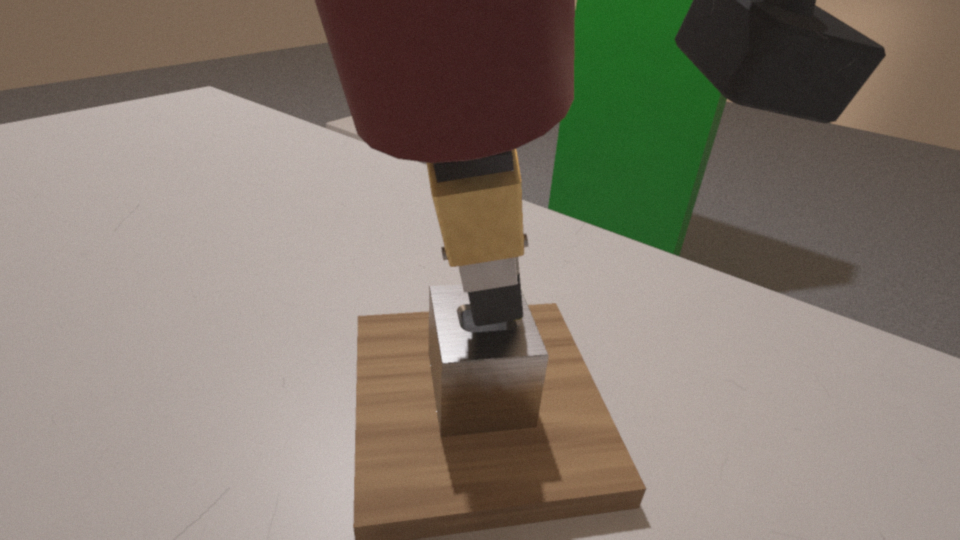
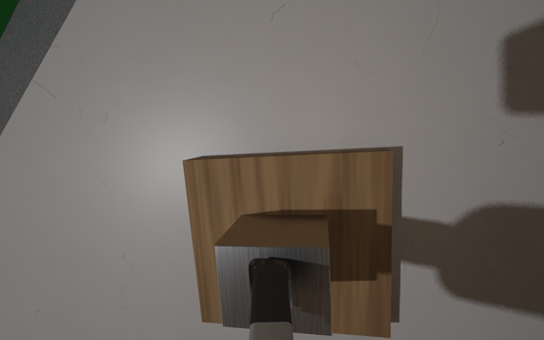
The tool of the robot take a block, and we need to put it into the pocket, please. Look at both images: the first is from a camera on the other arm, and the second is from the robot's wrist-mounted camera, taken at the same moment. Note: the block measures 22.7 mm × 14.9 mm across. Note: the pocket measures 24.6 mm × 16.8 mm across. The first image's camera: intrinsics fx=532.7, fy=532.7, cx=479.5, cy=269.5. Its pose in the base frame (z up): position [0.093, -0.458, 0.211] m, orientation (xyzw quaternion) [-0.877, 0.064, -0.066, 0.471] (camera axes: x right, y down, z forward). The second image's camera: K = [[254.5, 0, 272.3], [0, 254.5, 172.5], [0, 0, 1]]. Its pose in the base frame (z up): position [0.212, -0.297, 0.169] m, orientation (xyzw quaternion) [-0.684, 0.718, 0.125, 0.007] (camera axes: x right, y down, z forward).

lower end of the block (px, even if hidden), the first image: [497, 311]
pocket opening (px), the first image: [489, 316]
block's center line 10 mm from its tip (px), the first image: [495, 296]
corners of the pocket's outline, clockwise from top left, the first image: [459, 307], [511, 303], [519, 326], [465, 330]
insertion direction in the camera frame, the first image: [-0.05, 0.84, 0.55]
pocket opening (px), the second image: [270, 286]
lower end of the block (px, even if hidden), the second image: [270, 283]
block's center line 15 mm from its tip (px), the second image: [270, 311]
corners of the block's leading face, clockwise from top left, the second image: [254, 265], [285, 264], [284, 300], [256, 301]
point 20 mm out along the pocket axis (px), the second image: [261, 315]
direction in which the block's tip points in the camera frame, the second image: [-0.02, -0.36, 0.93]
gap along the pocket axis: 3.4 mm
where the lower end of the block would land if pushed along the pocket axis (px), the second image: [271, 279]
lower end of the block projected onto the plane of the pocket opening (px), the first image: [496, 316]

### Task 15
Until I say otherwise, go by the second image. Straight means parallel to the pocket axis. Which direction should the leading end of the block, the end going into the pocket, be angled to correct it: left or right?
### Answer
right

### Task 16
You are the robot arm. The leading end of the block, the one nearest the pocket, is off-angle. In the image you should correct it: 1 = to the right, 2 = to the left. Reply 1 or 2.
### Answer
1

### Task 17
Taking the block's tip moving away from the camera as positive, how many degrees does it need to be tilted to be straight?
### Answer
8°

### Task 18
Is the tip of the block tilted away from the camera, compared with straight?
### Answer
No

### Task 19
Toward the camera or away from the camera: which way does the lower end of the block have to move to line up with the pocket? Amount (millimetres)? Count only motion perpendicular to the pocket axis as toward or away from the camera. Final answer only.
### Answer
3.5 mm away

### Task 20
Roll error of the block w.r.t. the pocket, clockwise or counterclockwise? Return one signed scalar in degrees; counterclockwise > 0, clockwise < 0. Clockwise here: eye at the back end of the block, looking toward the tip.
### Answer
-4

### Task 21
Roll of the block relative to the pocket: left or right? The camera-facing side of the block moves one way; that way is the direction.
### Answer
right
